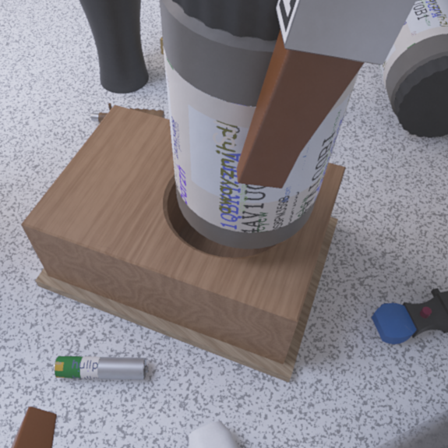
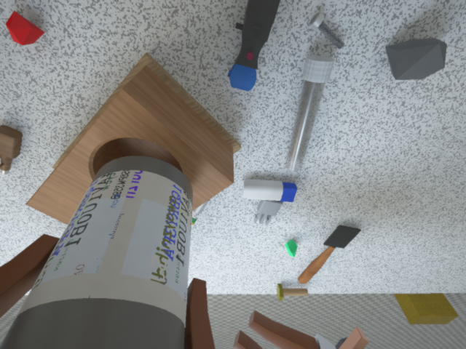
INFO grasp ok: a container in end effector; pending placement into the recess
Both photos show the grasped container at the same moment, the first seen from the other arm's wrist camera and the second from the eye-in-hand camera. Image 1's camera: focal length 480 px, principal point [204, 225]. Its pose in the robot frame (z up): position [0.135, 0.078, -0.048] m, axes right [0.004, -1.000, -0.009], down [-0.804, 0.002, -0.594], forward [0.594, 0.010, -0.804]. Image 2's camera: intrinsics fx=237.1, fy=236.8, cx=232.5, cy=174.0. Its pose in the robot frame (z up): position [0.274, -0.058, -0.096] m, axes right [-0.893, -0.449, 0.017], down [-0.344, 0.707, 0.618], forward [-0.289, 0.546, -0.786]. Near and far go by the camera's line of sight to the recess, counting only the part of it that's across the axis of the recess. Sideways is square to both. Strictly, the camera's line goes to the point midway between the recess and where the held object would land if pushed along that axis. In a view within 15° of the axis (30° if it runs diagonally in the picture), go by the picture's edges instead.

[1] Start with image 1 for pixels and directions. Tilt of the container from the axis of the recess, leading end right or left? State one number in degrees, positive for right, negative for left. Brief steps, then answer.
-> Leading end at [245, 191]
50 mm back along its center line: [254, 110]
If it were straight, that would be at [253, 103]
The difference has a component of 1.6 px right
At about 2.73 px/mm, that's 1.6 / 2.73 = 0.6 mm
Its rear end leans asin(0.6 / 50) = 1° that way, so its leading end points left
Answer: -1

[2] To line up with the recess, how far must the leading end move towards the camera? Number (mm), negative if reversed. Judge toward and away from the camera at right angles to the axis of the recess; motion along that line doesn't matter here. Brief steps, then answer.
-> Image 1: leading end at [245, 191], recess at [231, 200]
Image 2: leading end at [146, 192], recess at [139, 177]
Let g be the gap along the axis, d the offset away from image 1's camera, and s the offset to the right in image 1
s ≈ 6.0 mm
In image 1 it looks 4.5 mm out along the axis: 0.64 g + 0.77 d - 0.02 s = 4.5
In image 2 it looks 7.9 mm across the axis (right is positive): -1.0 d + 0.01 s = 7.9
Solving: g = 16.7 mm, d = -7.8 mm
Answer: -7.8

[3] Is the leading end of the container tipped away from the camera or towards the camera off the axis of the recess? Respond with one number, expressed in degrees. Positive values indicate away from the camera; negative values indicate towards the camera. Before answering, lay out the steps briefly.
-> Leading end at [245, 191]
50 mm back along its center line: [254, 110]
If it were straight, that would be at [253, 103]
The difference has a component of 6.4 px towards the camera
At about 1.79 px/mm, that's 6.4 / 1.79 = 3.6 mm
Its rear end leans asin(3.6 / 50) = 4° that way, so its leading end points away from the camera
Answer: 4

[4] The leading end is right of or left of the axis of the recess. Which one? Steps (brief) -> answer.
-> Leading end at [245, 191], recess at [231, 200]
Gap along the axis ≈ 16.6 mm
Pushed straight in, it lands at [243, 214]
Its miss has a component of 12.5 px right
Scale that way ≈ 2.06 px/mm
Offset = 12.5 / 2.06 = 6.1 mm
Answer: right
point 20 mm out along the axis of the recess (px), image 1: [233, 172]
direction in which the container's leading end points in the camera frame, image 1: [0.00, 0.53, 0.85]
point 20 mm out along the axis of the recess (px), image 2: [129, 196]
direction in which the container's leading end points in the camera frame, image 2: [-0.08, -0.64, 0.77]
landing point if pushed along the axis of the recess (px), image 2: [152, 176]
